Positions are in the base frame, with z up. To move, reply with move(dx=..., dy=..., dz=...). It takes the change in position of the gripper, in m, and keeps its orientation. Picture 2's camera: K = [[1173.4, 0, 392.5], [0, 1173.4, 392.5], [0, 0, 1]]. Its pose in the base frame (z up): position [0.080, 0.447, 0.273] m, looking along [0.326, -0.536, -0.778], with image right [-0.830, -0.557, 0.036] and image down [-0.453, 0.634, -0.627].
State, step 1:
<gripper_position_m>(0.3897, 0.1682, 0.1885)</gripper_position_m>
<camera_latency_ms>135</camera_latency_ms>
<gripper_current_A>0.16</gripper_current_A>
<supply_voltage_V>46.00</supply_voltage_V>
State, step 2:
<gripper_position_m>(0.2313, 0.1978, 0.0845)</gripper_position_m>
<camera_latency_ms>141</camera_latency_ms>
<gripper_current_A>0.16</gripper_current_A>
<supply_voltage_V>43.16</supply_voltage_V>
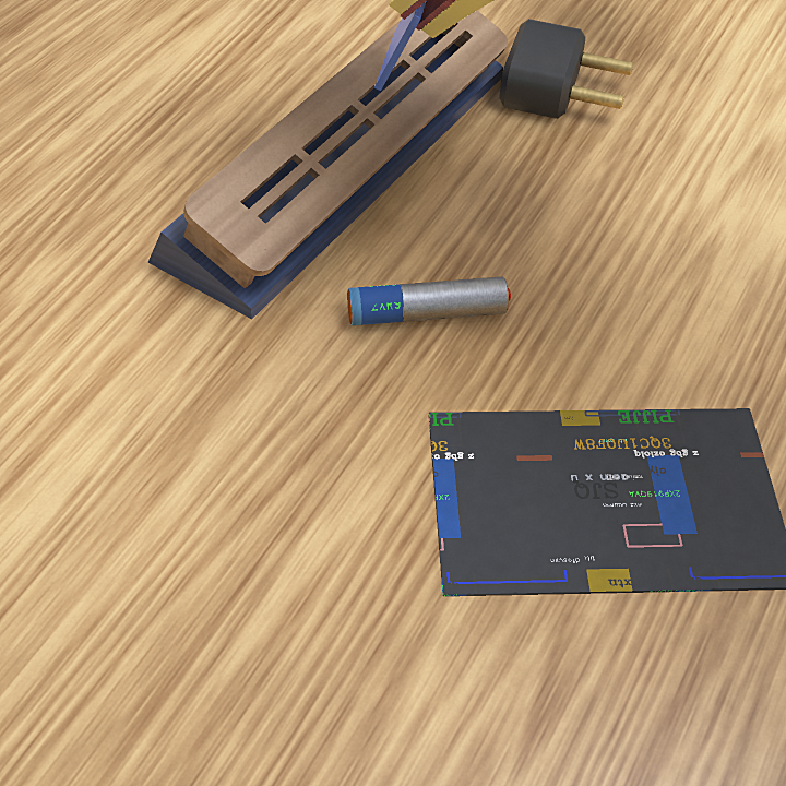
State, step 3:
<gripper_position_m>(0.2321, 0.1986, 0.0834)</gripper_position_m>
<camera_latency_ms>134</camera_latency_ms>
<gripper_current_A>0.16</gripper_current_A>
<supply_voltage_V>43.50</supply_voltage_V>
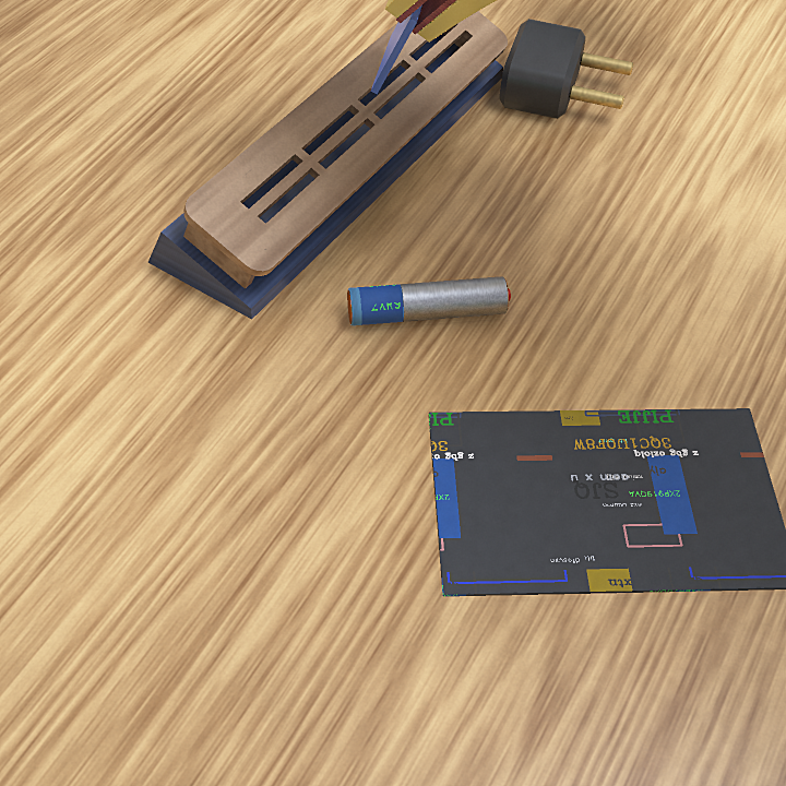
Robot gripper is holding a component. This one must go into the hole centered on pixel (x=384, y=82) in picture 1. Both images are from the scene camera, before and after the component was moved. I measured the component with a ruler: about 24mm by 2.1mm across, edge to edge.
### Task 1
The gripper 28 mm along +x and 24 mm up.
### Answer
move(dx=0.0280, dy=0.0000, dz=0.0240)
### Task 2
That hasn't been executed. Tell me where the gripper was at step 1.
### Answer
(0.3897, 0.1682, 0.1885)
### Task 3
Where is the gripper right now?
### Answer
(0.2321, 0.1986, 0.0834)
